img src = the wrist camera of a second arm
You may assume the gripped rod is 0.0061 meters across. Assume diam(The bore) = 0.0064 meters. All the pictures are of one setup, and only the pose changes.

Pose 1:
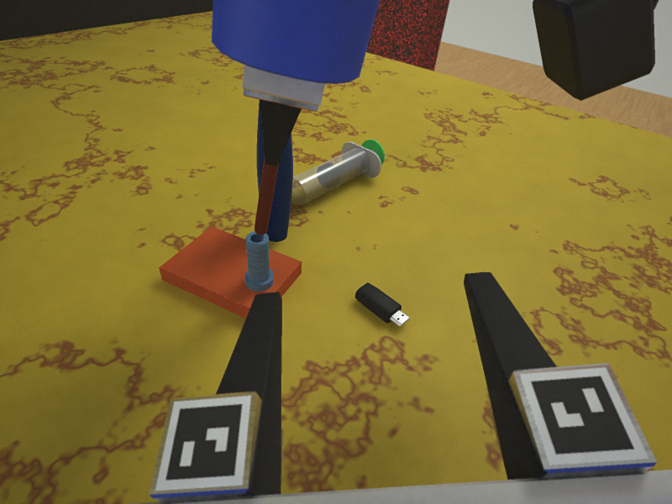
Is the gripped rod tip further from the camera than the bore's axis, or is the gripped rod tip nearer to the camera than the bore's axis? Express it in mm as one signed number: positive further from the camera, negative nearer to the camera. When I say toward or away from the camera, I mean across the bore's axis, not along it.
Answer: -3
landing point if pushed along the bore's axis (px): (260, 241)

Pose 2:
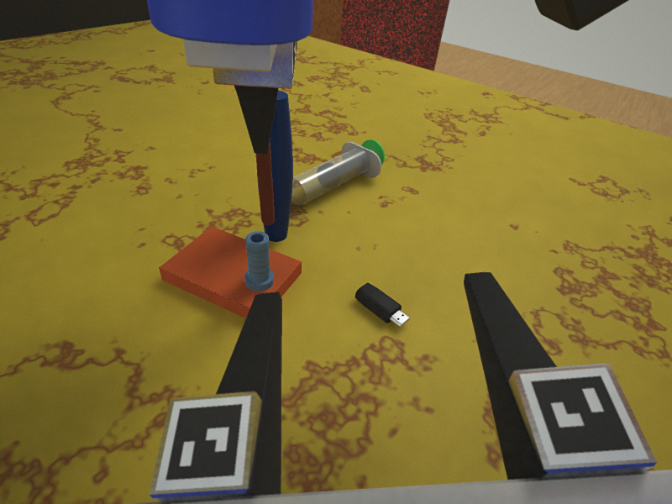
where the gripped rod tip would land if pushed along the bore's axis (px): (268, 237)

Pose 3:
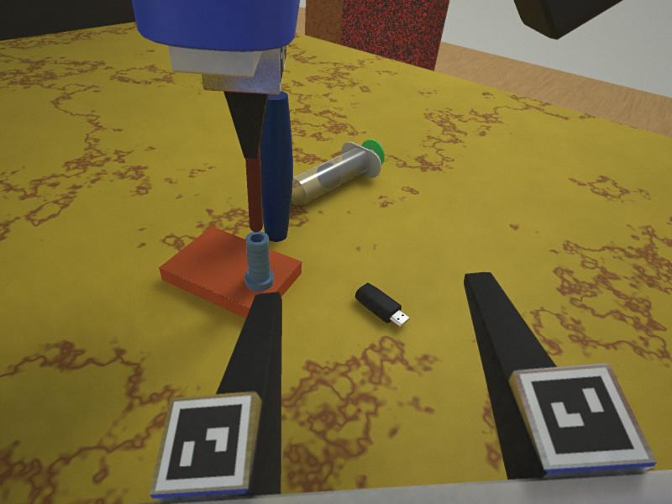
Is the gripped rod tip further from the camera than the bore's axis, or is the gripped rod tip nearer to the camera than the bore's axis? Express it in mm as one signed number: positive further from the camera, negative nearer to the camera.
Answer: -1
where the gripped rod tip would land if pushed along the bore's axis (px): (256, 239)

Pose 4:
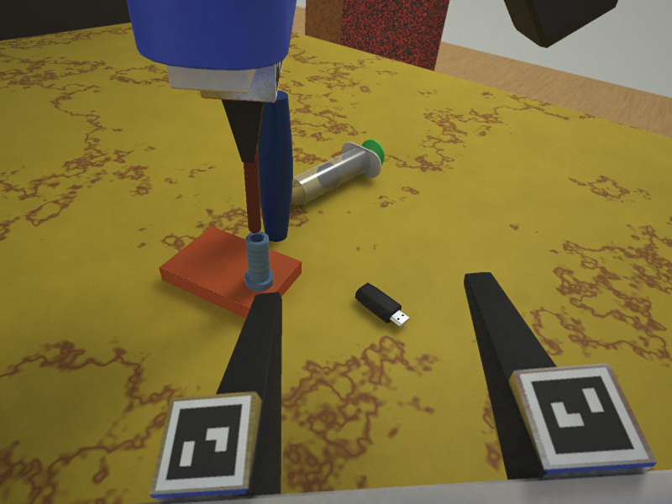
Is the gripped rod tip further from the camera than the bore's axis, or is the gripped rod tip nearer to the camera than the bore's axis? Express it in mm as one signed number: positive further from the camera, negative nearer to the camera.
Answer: 2
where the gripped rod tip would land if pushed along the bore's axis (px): (255, 235)

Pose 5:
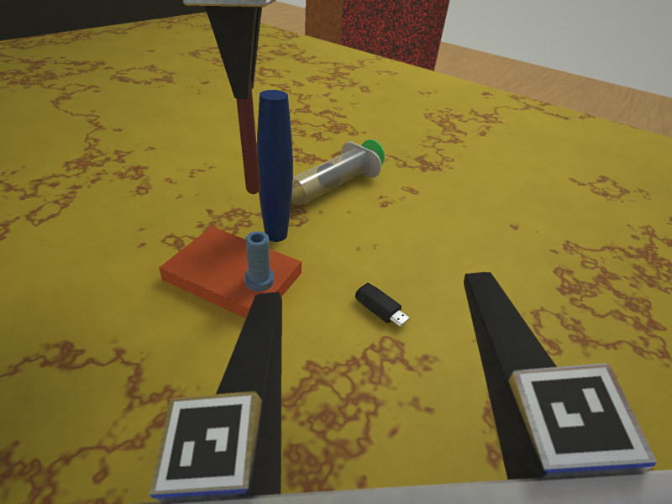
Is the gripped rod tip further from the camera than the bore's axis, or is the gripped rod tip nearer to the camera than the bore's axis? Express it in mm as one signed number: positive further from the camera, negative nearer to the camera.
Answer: -3
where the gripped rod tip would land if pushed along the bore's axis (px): (256, 241)

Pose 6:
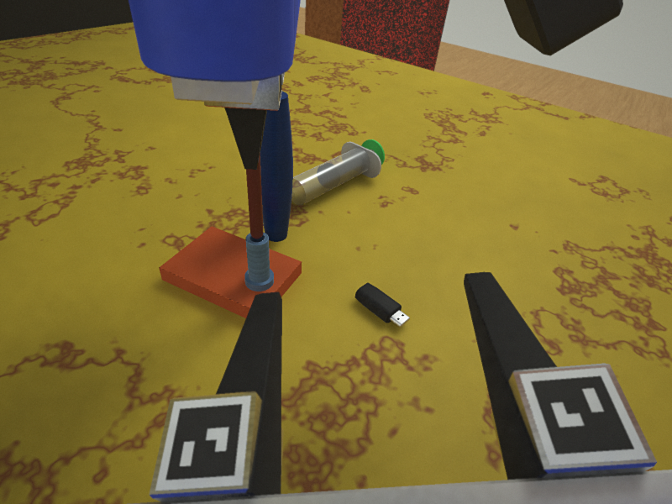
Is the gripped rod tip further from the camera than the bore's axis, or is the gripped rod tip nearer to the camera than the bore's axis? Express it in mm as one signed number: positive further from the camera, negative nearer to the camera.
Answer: 0
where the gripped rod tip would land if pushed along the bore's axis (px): (257, 237)

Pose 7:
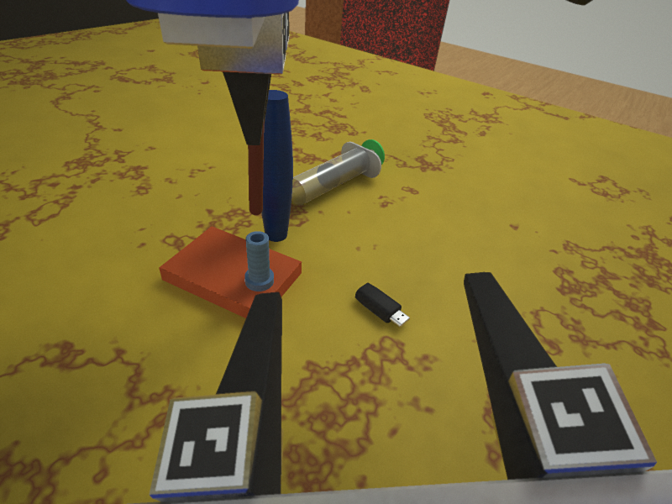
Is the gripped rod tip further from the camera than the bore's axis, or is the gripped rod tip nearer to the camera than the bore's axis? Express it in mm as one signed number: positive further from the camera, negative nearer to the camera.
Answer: 0
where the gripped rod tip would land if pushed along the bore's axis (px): (257, 237)
